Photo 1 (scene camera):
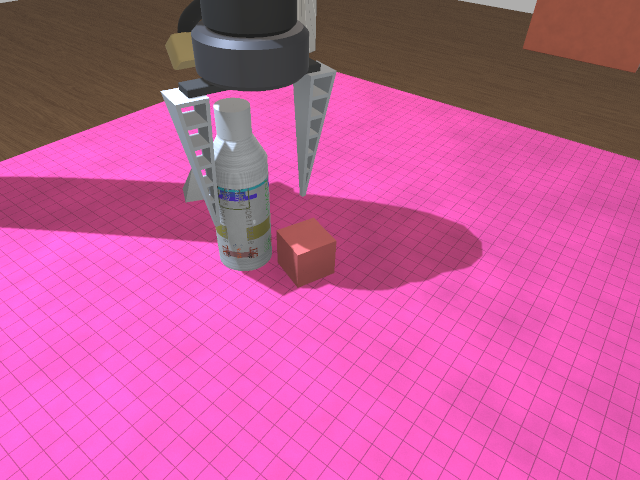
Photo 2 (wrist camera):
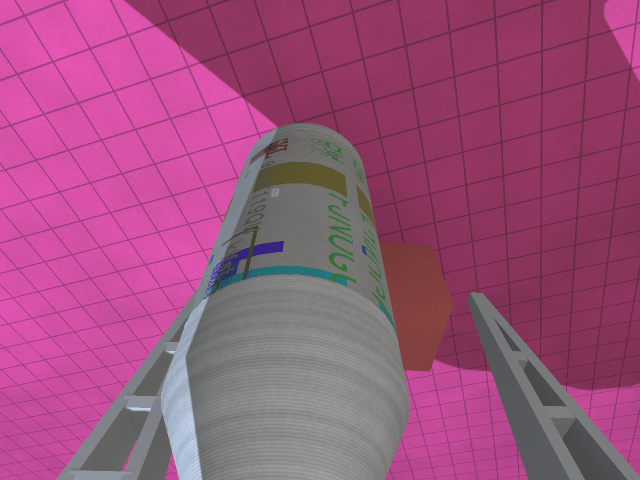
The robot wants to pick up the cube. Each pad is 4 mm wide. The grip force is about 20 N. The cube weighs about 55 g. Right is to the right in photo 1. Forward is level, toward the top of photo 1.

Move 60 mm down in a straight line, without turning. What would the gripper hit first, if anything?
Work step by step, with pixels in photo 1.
Path of the gripper's tip: (261, 209) to (265, 258)
Height above the table: 55 mm to -5 mm
After 21 mm, the body of the gripper hits the bottle at (226, 112).
Answer: The bottle
